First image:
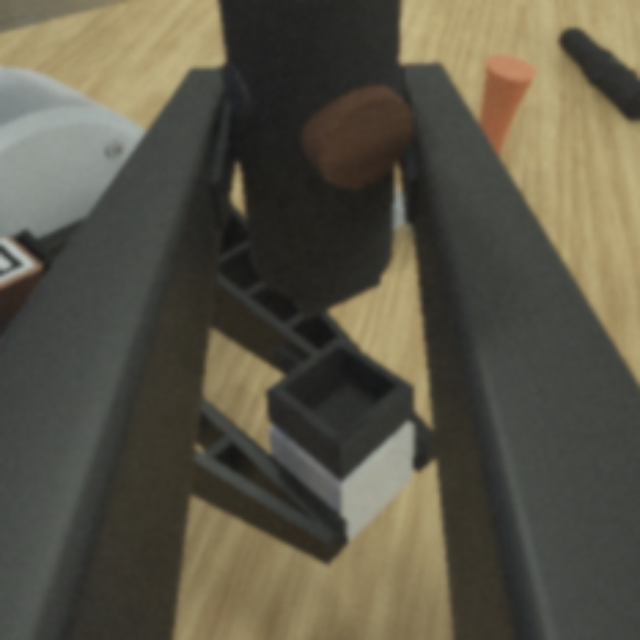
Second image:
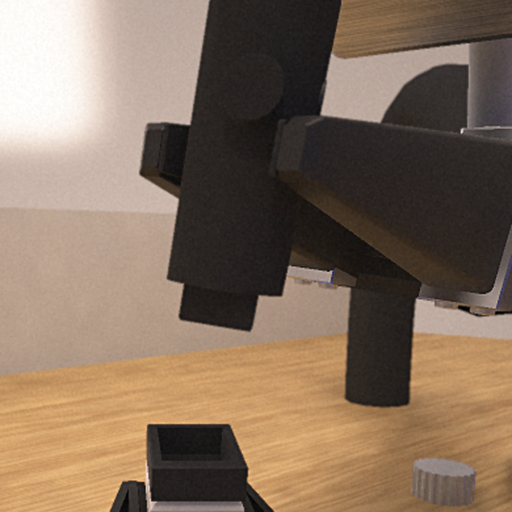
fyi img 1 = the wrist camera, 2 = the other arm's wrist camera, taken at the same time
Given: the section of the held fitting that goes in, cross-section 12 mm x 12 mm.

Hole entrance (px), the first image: (340, 386)
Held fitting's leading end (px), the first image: (323, 275)
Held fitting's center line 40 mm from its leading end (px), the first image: (312, 34)
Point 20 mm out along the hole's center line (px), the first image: (337, 286)
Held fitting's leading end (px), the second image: (217, 322)
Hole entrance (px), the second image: (194, 443)
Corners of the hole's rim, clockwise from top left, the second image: (157, 427), (222, 427), (235, 461), (162, 461)
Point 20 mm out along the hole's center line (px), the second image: (199, 342)
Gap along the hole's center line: 23.7 mm
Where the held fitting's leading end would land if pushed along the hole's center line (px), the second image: (209, 443)
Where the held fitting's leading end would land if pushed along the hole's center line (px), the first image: (327, 396)
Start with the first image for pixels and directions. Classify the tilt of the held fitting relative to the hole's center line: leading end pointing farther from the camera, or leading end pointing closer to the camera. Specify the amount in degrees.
Farther, 11°
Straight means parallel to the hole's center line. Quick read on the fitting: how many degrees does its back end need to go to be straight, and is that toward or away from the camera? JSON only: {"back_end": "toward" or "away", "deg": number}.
{"back_end": "away", "deg": 11}
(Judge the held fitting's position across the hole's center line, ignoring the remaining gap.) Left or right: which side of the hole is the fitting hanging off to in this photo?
left
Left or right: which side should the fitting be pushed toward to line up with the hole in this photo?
right
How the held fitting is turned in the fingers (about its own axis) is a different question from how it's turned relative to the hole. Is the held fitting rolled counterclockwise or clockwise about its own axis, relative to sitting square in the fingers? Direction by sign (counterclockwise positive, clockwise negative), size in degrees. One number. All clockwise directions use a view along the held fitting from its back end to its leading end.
+29
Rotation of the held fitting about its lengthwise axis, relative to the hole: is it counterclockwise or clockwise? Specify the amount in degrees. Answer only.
Clockwise, 16°
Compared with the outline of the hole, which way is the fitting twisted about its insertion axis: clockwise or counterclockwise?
It's twisted clockwise.
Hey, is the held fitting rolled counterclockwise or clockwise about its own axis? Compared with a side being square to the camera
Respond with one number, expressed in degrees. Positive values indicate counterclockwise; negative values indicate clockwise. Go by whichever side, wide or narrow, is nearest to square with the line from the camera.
+27
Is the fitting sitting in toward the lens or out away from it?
in
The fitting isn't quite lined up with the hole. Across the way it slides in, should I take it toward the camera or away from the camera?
away
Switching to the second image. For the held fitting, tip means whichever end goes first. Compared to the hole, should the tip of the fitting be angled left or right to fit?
Right.
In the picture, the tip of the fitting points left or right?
left
